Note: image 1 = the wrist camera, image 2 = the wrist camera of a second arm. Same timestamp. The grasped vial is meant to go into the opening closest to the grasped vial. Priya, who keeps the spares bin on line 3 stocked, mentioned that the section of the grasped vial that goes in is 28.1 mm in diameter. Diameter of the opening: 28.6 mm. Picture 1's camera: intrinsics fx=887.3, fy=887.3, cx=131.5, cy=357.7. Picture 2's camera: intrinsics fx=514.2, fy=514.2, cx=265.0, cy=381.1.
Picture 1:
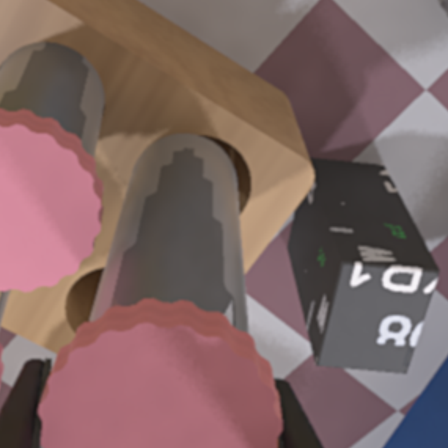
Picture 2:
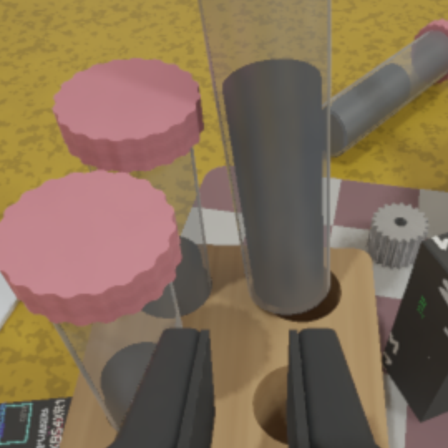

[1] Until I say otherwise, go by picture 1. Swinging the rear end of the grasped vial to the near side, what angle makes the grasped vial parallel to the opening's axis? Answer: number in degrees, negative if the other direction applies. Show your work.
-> If it were straight, the grasped vial would be seen about 23° from end-on
It's seen about 17° from end-on
Its rear end leans 23 - 17 = 6° to the near side, so its tip points to the far side
=> -6

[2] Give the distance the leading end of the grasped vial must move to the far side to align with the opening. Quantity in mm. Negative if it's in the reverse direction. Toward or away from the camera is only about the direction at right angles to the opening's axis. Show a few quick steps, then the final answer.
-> Picture 1: tip at (183, 185), opening at (198, 186)
Picture 2: tip at (288, 286), opening at (300, 290)
Let g be the gap along the axis, d the offset away from picture 1's camera, and s the offset to the right in picture 1
s ≈ -3.9 mm
In picture 1 it looks -0.5 mm out along the axis: 0.4 g + 0.92 d + 0.02 s = -0.5
In picture 2 it looks 1.0 mm out along the axis: 0.66 g - 0.58 d + 0.47 s = 1.0
Solving: g = 2.8 mm, d = -1.7 mm
=> 1.7

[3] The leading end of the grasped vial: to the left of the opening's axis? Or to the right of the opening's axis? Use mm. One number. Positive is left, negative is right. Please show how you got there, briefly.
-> Tip at (183, 185), opening at (198, 186)
Gap along the axis ≈ 2.8 mm
Pushed straight in, it lands at (183, 181)
Its miss has a component of 14.6 px left
Scale that way ≈ 3.76 px/mm
Offset = 14.6 / 3.76 = 3.9 mm
=> 3.9
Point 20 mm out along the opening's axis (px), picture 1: (200, 219)
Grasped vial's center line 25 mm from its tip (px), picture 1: (180, 216)
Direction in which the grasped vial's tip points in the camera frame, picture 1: [0.08, -0.46, 0.88]
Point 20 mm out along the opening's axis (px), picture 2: (304, 247)
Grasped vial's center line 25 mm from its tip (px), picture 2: (283, 226)
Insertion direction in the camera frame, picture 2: [0.00, 0.52, 0.85]
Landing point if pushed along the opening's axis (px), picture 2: (288, 291)
